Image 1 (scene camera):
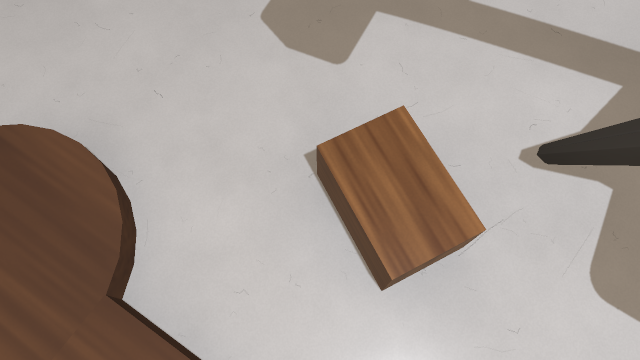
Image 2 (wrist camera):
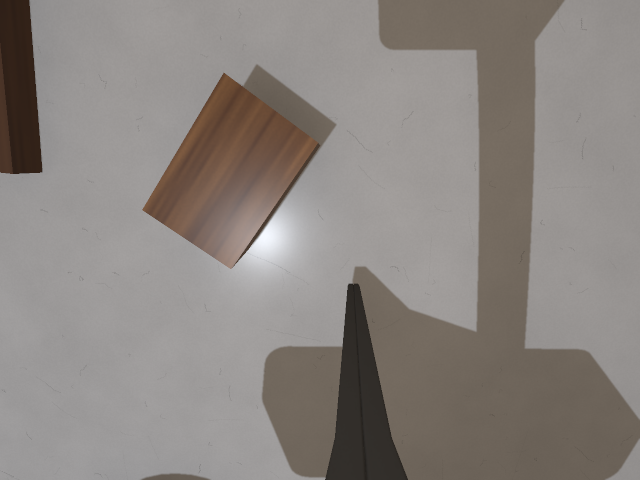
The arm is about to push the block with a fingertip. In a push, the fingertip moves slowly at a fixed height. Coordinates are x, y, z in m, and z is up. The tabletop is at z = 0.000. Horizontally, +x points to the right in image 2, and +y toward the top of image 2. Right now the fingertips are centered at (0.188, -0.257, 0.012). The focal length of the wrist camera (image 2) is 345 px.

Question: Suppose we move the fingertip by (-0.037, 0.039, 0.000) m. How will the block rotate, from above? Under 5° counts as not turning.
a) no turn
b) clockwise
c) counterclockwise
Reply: a
